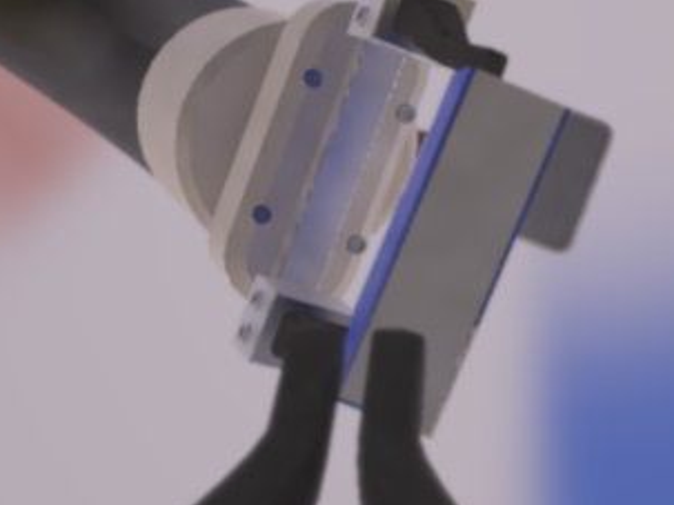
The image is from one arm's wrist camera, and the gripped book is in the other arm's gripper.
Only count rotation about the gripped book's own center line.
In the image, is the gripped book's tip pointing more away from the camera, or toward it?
Toward

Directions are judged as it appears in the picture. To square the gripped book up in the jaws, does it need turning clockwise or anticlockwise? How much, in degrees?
Anticlockwise, 2°

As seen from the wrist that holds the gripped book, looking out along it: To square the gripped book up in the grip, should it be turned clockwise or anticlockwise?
Clockwise
